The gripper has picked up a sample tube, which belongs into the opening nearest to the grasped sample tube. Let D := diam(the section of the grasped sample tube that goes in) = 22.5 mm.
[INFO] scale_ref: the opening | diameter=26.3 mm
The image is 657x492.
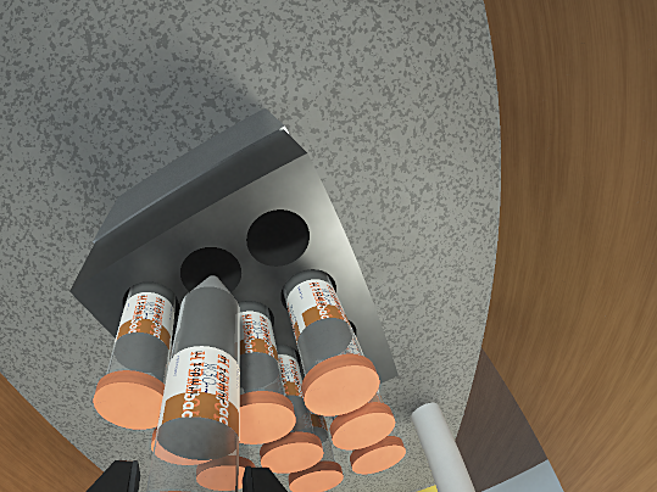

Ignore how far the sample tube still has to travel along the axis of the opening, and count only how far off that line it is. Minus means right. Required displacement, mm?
0.8 mm
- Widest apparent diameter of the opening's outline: 61 px
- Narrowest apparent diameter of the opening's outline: 51 px
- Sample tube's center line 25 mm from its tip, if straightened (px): (213, 319)
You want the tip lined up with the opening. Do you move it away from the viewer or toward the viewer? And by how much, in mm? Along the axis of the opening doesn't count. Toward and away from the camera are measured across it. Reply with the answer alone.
2.0 mm toward
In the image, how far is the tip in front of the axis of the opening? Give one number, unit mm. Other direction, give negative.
-2.0
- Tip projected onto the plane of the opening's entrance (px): (212, 277)
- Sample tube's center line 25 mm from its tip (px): (209, 319)
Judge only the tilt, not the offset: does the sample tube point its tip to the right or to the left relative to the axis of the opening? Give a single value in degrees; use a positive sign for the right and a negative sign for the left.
4
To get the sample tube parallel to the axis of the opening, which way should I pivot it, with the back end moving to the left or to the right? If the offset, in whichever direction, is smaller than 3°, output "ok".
Right
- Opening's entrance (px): (210, 274)
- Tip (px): (212, 281)
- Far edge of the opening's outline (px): (211, 298)
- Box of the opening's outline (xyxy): [180, 247, 241, 298]
